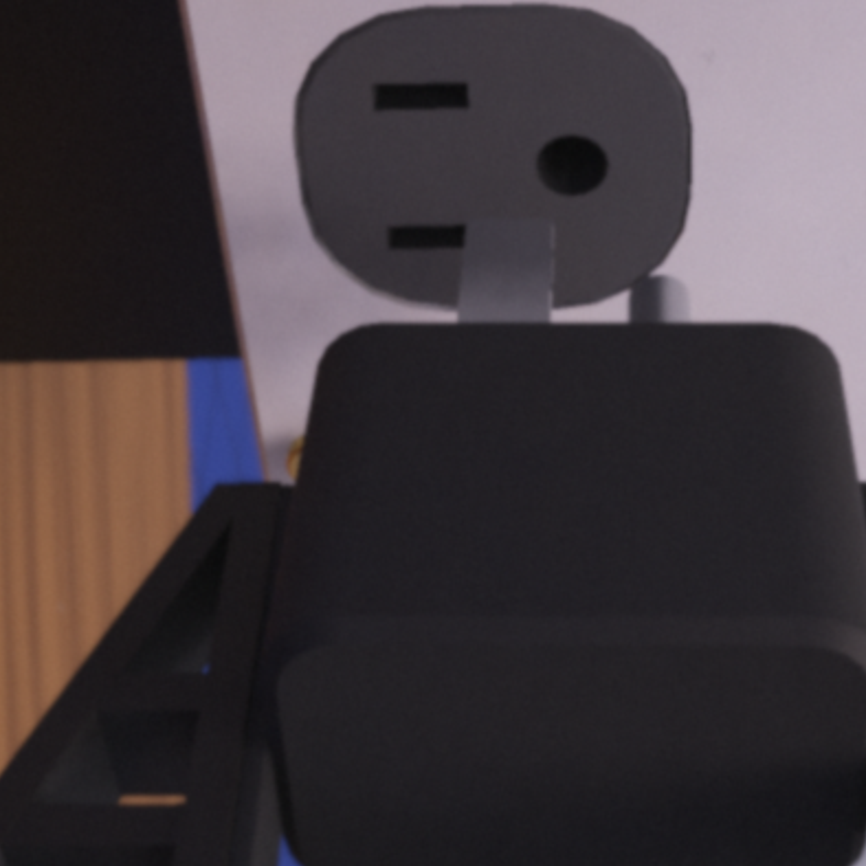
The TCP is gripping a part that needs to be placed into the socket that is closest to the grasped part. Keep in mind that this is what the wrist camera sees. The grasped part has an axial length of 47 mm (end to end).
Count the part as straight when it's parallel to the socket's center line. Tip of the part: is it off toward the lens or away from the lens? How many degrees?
Away from the lens, 2.8°
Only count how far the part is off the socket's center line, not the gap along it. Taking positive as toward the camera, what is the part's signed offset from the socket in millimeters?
-6.4 mm
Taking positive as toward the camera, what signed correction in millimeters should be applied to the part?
+6.4 mm
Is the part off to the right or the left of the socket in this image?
The right
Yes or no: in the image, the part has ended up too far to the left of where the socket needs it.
No
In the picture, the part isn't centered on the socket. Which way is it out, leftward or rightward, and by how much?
Rightward, 6.7 mm
